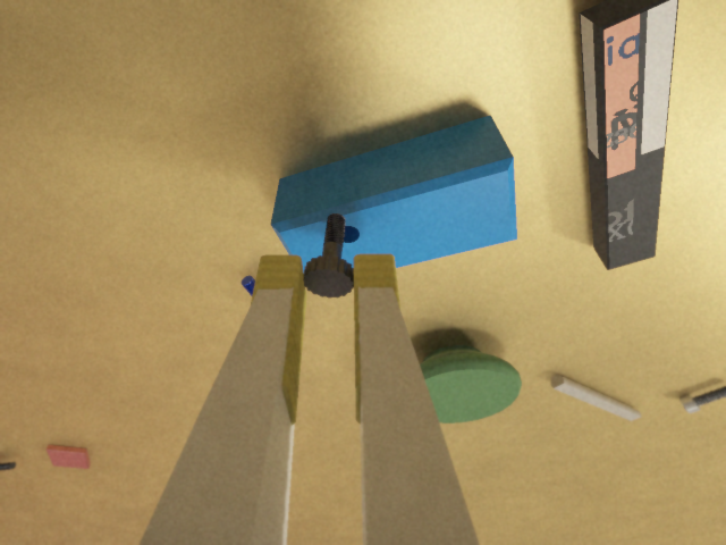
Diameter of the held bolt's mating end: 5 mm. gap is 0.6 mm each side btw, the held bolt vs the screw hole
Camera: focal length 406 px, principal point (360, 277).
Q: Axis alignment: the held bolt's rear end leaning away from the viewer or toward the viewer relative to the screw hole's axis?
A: Away

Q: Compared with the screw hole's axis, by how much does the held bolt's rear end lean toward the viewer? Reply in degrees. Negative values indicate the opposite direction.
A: -8

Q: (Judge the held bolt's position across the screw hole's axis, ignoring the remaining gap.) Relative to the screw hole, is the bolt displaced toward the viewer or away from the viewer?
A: Toward the viewer

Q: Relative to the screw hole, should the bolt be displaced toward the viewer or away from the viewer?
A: Away from the viewer

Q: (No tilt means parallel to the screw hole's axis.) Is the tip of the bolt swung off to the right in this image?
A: Yes.

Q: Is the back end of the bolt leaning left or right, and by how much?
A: Left, 4°

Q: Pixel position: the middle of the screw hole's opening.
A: (348, 234)

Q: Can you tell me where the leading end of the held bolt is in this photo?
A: (336, 219)

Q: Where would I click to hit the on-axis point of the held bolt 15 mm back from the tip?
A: (330, 265)

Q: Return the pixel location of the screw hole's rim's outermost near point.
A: (348, 225)

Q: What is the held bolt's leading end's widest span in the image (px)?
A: 19

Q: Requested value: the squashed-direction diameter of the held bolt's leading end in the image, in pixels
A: 13

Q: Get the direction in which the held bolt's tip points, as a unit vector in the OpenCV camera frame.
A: [0.06, -0.81, 0.58]

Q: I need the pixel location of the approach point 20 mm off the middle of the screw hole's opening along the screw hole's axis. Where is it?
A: (348, 289)

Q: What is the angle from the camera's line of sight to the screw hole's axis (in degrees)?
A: 41

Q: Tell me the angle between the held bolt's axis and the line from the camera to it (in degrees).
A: 47

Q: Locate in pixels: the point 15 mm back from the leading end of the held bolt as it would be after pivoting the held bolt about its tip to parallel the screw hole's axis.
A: (335, 259)

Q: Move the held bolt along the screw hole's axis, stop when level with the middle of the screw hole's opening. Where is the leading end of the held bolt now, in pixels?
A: (336, 218)

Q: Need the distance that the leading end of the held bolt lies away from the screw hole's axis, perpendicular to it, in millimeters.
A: 6.4
